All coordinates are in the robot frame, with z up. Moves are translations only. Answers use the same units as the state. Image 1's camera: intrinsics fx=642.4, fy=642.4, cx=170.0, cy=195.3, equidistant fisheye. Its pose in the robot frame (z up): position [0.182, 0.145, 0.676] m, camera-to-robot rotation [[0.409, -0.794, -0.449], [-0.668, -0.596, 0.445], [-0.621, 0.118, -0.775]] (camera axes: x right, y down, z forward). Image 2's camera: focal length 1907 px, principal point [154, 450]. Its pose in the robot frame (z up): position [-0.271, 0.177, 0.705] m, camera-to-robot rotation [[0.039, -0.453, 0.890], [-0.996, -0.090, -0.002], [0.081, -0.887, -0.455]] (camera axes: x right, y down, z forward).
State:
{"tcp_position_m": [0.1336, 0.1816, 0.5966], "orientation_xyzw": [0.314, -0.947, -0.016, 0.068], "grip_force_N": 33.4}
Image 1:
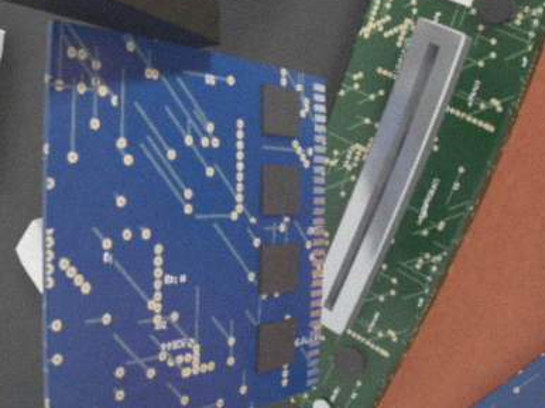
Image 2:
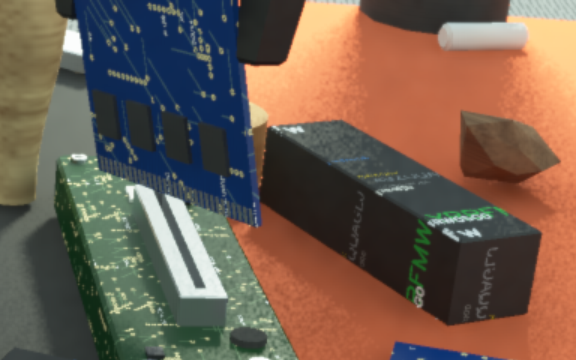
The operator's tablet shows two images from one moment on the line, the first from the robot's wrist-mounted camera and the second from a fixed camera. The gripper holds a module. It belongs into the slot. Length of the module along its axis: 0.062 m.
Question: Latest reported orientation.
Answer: [0.314, -0.947, -0.016, 0.068]
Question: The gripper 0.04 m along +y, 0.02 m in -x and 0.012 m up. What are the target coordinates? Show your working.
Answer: Now at [0.1336, 0.1816, 0.5966]
Move by [-0.0200, 0.0400, 0.0120]
x: 0.1336 - 0.0200 = 0.1136
y: 0.1816 + 0.0400 = 0.2216
z: 0.5966 + 0.0120 = 0.6086
Answer: [0.1136, 0.2216, 0.6086]
